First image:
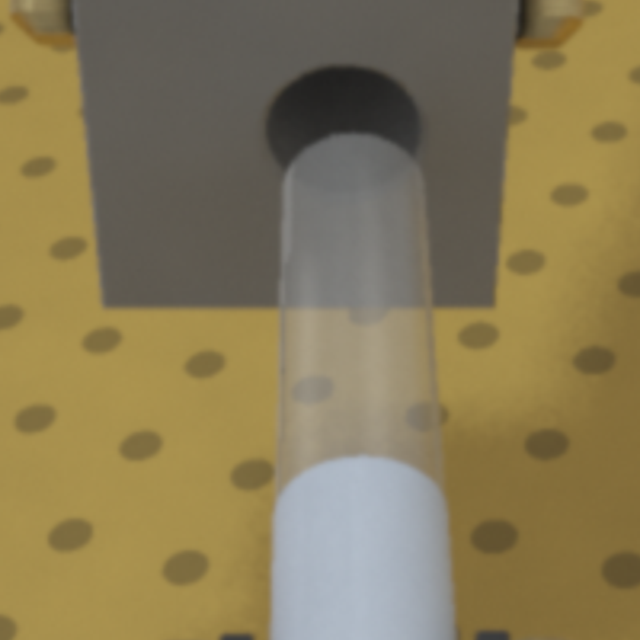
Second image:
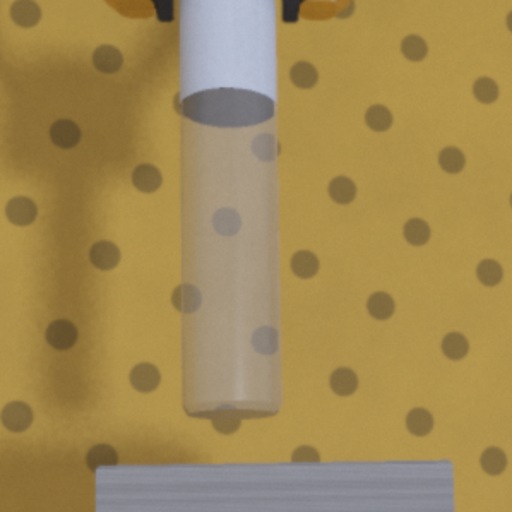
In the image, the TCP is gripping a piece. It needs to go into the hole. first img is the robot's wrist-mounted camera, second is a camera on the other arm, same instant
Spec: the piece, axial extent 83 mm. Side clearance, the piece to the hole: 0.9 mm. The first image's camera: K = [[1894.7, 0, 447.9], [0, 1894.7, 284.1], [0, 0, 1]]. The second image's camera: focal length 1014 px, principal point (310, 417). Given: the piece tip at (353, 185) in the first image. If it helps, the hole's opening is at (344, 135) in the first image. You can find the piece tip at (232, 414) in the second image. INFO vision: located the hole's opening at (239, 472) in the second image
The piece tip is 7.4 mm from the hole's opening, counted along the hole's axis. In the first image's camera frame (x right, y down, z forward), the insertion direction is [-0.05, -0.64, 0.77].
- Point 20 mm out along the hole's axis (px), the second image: (237, 318)
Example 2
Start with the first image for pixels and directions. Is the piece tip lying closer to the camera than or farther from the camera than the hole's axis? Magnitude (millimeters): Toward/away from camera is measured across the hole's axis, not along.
0 mm
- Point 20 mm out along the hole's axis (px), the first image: (346, 271)
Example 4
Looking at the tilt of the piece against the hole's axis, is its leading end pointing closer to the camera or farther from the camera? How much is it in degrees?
0°
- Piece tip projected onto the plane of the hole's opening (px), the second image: (232, 472)
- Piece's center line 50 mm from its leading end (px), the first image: (362, 611)
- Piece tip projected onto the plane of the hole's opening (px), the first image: (352, 137)
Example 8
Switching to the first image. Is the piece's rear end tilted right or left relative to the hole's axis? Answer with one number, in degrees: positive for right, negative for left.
0
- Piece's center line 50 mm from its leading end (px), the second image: (227, 44)
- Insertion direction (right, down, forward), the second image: [0.02, 0.99, -0.11]
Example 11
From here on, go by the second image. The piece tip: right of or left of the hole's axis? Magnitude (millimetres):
Left, 1 mm
